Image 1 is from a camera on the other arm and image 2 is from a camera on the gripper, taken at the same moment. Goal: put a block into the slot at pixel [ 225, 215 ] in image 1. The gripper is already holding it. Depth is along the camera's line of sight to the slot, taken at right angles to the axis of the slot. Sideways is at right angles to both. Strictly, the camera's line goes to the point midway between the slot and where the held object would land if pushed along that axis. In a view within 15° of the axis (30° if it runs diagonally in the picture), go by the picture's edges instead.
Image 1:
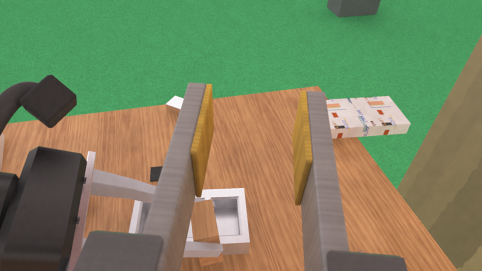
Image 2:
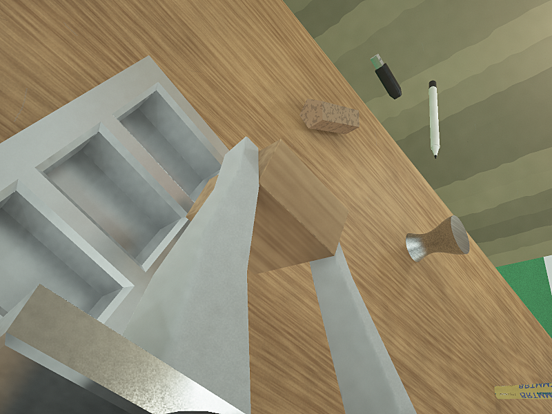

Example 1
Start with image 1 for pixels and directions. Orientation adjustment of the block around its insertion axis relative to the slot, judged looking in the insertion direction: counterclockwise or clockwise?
clockwise
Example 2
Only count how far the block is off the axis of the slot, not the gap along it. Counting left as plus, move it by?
-16 mm
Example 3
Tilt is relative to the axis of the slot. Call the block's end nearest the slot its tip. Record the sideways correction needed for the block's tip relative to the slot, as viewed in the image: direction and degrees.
Left, 5.6°
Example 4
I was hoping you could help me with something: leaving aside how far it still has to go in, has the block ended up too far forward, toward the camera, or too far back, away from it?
forward
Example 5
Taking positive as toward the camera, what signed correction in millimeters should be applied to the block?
-37 mm
